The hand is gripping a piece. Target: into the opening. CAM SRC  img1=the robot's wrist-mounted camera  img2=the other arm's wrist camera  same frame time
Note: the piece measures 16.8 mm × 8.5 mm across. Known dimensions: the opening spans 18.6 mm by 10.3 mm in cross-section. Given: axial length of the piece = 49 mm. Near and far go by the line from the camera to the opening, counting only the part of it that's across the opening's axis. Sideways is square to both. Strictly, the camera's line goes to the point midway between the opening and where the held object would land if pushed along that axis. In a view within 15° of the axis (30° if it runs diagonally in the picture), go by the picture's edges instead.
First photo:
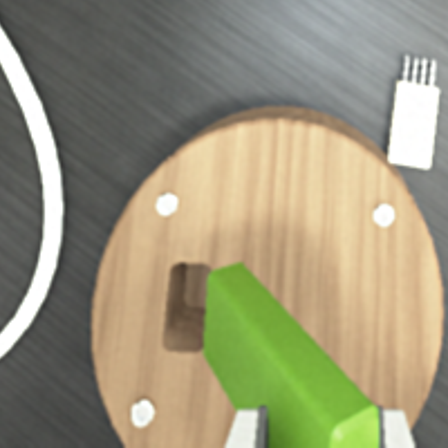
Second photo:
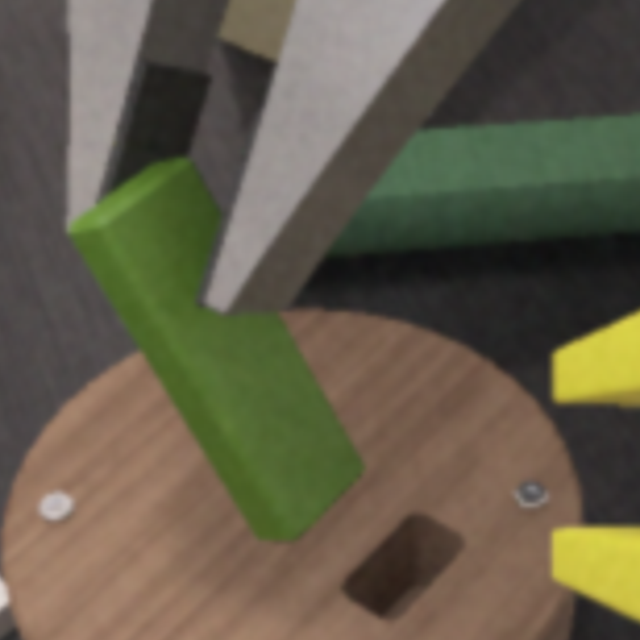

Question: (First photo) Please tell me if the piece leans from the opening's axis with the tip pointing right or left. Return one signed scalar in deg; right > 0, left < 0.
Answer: -32
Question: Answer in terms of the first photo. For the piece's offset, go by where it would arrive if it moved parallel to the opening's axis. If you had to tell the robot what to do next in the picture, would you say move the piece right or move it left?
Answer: I'd say move it left.
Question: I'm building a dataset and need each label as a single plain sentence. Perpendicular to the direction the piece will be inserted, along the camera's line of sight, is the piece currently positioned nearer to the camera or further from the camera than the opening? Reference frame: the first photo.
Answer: It is positioned nearer to the camera.
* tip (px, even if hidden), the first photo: x=223, y=306
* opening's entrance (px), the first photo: x=187, y=307
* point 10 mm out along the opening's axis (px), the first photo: x=175, y=333
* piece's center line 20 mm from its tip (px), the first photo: x=264, y=363
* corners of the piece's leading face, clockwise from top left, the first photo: x=210, y=272, x=239, y=263, x=235, y=340, x=205, y=352
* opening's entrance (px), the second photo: x=404, y=565
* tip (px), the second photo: x=314, y=506
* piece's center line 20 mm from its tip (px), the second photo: x=242, y=385
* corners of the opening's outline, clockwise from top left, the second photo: x=414, y=507, x=471, y=540, x=392, y=626, x=334, y=590
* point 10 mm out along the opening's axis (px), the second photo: x=403, y=521
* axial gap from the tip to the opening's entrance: 12.1 mm
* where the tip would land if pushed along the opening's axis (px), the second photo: x=319, y=560
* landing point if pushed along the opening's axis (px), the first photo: x=233, y=278
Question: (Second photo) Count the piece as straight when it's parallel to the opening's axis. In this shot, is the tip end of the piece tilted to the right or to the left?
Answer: It's tilted to the right.
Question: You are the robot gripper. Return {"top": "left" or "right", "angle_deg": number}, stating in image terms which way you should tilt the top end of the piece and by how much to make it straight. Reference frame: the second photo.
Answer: {"top": "right", "angle_deg": 24}
